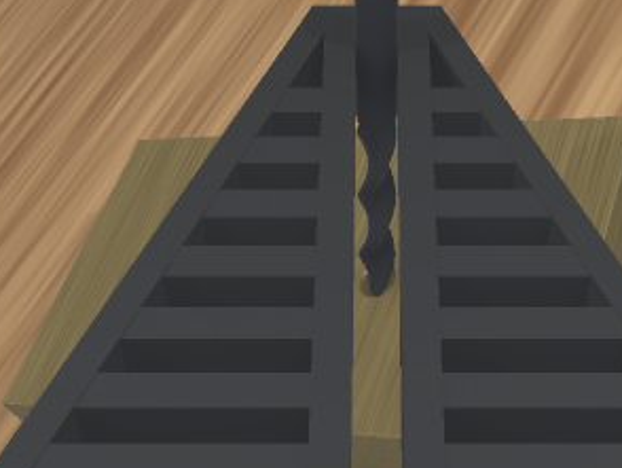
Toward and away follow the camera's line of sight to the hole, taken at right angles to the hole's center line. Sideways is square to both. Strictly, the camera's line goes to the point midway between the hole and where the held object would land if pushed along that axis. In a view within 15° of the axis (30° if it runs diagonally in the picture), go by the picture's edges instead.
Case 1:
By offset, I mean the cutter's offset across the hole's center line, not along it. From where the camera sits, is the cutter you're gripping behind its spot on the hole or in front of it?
In front

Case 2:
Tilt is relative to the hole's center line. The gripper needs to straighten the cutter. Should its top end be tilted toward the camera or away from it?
away

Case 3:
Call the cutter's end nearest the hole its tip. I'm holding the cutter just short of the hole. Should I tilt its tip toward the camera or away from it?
Toward the camera.

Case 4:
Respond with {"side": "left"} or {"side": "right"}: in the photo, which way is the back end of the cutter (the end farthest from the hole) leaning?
{"side": "right"}

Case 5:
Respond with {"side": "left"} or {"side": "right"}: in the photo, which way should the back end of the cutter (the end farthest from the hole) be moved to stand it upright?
{"side": "left"}

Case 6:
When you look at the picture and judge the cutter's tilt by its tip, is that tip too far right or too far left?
The tip is too far left.
